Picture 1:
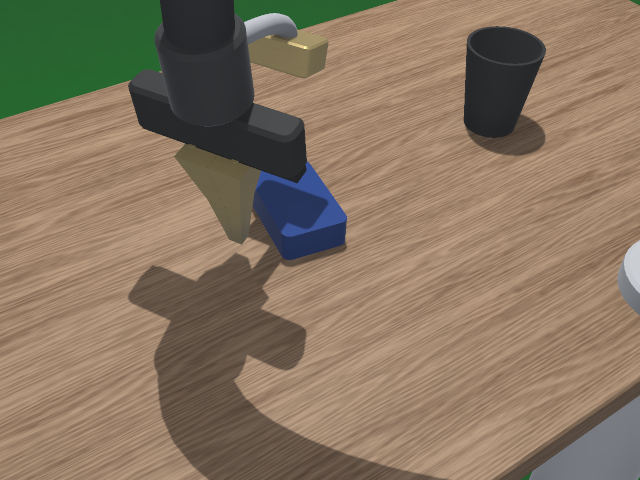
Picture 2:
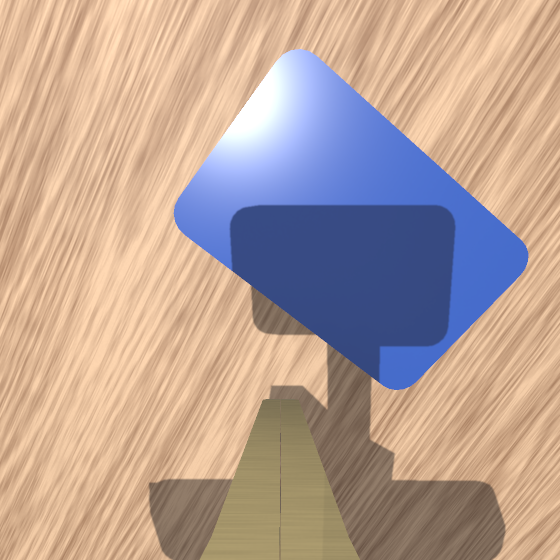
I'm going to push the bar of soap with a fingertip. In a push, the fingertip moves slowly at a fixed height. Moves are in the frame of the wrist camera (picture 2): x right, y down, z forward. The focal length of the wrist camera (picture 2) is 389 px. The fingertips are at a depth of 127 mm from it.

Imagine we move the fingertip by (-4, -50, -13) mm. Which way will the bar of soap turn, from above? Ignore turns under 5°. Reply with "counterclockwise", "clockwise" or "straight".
clockwise

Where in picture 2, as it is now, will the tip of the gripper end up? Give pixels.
(268, 252)

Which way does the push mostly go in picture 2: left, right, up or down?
up

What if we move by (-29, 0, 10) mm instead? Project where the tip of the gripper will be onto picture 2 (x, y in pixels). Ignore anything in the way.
(198, 398)

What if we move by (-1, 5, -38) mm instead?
(277, 483)

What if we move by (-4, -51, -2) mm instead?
(267, 253)

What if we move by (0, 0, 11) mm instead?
(280, 398)

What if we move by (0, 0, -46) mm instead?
(281, 482)
